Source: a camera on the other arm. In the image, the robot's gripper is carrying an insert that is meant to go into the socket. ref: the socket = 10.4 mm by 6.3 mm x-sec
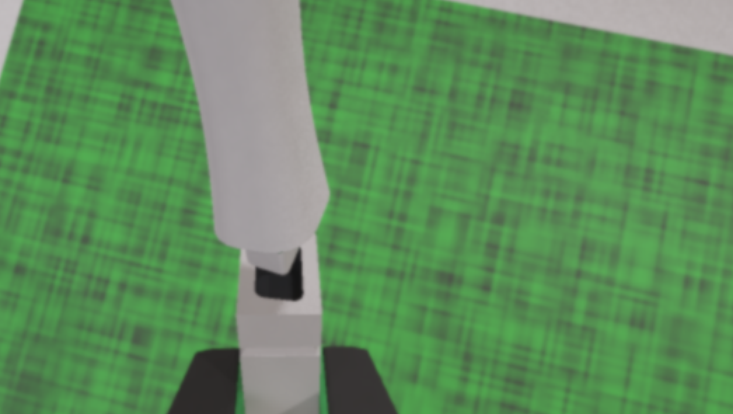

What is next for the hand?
Swing the insert's back end 5.7° right, pivoting on its tip. Roll it 18.8° counterclockwise, as seen from its back end. Shift the insert 6.0 mm farther from the camera. Then push it straight in.
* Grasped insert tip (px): x=278, y=244
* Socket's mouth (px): x=278, y=271
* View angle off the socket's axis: 44.6°
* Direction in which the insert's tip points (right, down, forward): [0.12, 0.81, 0.57]
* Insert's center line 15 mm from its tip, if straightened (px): x=275, y=129
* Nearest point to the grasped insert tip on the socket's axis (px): x=277, y=210
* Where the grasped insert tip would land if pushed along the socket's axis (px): x=280, y=306
